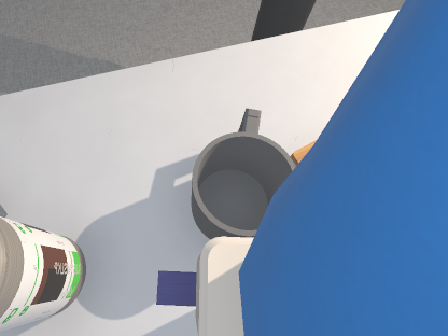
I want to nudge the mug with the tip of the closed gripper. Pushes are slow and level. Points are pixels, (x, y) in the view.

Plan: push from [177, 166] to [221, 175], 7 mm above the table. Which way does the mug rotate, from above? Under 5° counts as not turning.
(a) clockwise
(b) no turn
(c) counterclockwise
a
